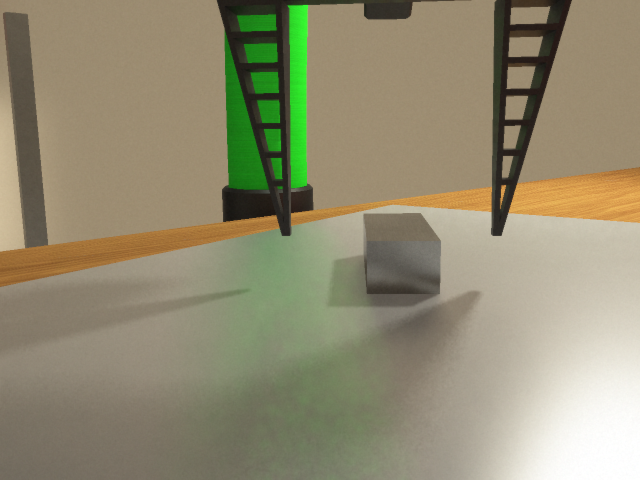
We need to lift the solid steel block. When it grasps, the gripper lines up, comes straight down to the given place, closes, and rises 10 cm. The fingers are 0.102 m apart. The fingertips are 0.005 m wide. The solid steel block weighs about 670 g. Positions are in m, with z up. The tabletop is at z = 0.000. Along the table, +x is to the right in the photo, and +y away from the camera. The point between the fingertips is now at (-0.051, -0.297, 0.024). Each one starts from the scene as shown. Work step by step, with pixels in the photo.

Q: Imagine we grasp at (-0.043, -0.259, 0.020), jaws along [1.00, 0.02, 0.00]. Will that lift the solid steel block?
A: Open fingertips: (307, 232) and (486, 229)
Their height above the table: 0.020 m
Way in: clear.
The fingers overlap it by 0.006 m from their tips.
Width at the pads: 0.034 m
Once gripped, the pads press on it about 5° from head-on.
Weight: about 670 g
Center of mass: (397, 248), 0.015 m horizontally from the middle of where it's gripped
The pads can hold that.
Answer: Yes

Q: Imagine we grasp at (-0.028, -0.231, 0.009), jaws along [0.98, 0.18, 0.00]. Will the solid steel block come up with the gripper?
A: Open fingertips: (334, 244) and (495, 237)
Their height above the table: 0.009 m
Way in: clear.
The fingers overlap it by 0.017 m from their tips.
They meet a corner or a slope.
That's too steep for friction to hold.
Answer: No

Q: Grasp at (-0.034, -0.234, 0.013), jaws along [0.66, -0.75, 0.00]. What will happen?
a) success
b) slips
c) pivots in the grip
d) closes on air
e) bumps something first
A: Open fingertips: (349, 227) and (478, 247)
Their height above the table: 0.013 m
Way in: clear.
The fingers overlap it by 0.013 m from their tips.
They meet a corner or a slope.
That's too steep for friction to hold.
Answer: b
